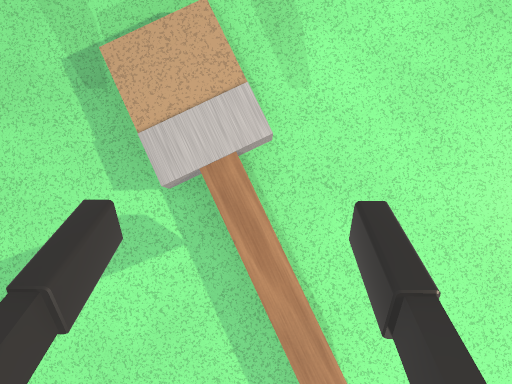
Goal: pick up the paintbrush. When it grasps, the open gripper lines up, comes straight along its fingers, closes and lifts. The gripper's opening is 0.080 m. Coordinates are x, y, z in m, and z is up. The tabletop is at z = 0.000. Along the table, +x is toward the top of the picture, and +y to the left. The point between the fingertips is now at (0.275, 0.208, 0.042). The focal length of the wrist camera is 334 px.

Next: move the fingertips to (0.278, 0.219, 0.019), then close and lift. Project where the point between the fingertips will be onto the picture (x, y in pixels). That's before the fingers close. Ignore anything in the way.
(212, 212)

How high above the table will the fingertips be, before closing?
0.019 m

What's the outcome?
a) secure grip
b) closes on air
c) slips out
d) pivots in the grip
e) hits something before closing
b
